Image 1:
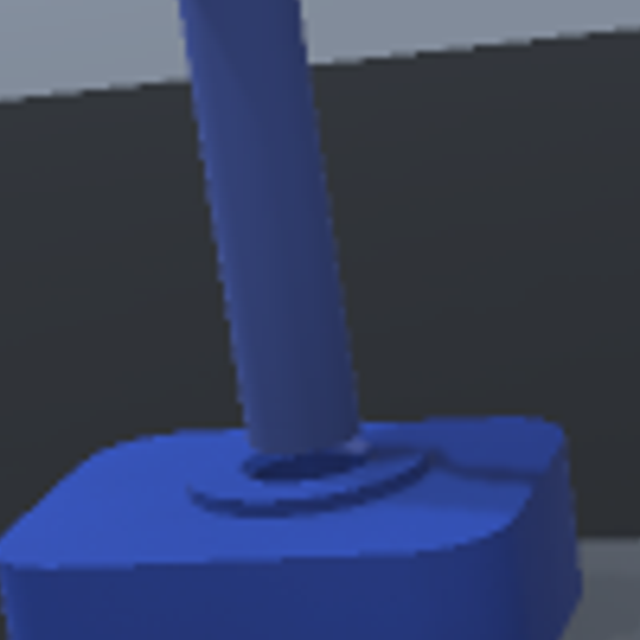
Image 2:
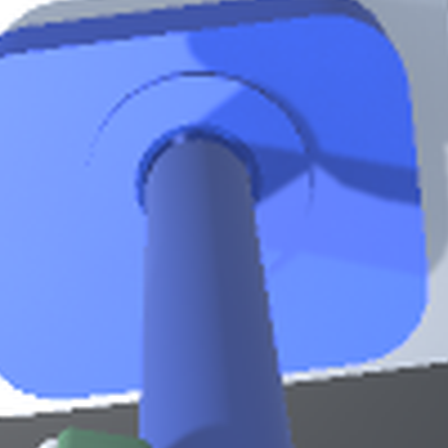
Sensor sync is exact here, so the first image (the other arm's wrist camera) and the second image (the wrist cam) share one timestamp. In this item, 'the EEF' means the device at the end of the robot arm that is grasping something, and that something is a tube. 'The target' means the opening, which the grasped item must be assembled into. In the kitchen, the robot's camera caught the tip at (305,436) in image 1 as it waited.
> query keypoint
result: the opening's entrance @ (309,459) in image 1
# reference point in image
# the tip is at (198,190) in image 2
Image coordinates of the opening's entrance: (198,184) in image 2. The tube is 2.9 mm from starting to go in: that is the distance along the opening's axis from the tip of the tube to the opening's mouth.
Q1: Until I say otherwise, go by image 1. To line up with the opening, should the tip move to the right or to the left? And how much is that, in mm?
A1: 0.1 mm right
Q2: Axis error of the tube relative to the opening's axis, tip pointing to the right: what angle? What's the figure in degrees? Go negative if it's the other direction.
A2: 0
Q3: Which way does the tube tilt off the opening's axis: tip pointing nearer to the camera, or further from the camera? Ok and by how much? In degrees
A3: 0°
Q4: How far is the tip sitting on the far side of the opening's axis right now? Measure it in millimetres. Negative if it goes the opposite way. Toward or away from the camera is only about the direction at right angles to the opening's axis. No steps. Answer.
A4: 0.1
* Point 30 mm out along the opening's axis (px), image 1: (272,213)
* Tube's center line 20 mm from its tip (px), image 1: (280,273)
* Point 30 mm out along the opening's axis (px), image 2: (203,251)
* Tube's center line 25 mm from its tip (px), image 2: (202,246)
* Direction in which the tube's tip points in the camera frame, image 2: [0.01, -0.21, 0.98]
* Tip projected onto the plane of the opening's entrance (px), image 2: (197,184)
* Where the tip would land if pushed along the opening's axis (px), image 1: (308,459)
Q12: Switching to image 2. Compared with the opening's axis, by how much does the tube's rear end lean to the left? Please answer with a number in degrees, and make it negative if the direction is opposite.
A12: 0
